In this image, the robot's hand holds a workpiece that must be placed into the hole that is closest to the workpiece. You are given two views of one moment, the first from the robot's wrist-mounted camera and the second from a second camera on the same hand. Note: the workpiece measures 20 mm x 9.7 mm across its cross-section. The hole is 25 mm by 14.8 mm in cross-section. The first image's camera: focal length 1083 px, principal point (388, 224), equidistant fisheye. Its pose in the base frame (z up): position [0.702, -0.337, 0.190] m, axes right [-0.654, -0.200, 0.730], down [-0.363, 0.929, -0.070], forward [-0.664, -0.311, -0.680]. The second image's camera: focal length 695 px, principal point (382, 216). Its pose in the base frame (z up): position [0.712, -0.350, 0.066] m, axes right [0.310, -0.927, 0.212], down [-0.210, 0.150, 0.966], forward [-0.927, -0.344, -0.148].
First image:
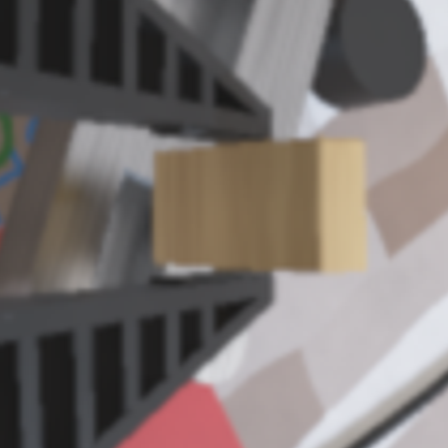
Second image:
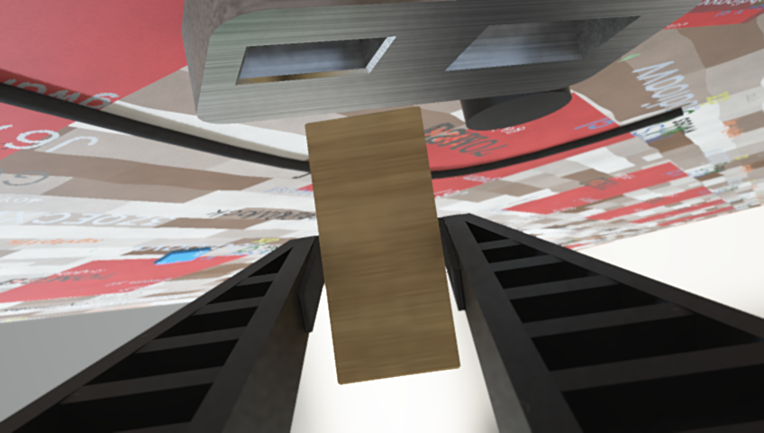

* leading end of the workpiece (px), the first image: (175, 207)
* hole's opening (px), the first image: (140, 249)
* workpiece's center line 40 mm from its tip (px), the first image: (325, 205)
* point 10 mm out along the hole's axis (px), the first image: (170, 246)
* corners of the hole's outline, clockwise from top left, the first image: (127, 172), (186, 202), (153, 324), (91, 299)
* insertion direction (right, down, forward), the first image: [-0.73, 0.07, 0.68]
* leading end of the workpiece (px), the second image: (364, 122)
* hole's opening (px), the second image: (313, 61)
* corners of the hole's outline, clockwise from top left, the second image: (250, 48), (390, 38), (366, 72), (240, 83)
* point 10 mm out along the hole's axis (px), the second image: (324, 113)
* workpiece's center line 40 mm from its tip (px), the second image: (396, 350)
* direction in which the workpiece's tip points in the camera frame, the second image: [-0.14, -0.98, 0.16]
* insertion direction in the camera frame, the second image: [-0.21, -0.97, 0.15]
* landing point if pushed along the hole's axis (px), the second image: (348, 51)
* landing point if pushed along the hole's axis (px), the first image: (134, 213)
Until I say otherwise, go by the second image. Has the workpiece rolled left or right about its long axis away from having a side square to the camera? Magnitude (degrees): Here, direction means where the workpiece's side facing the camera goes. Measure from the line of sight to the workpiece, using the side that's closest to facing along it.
left, 3°
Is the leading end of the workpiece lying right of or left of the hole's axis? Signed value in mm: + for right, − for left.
7
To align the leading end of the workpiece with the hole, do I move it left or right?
left
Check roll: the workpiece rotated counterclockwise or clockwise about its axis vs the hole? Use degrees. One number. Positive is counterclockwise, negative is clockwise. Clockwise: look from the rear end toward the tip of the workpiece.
22
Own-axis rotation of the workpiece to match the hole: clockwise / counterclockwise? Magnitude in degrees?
clockwise, 22°
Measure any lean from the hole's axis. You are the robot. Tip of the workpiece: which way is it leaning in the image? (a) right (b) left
a
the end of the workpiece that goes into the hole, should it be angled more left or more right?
left
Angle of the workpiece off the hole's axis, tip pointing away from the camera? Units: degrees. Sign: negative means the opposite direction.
1
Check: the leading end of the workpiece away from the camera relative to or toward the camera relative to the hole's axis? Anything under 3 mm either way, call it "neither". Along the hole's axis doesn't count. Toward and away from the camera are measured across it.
neither
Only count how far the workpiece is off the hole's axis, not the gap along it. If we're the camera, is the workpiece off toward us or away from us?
toward us
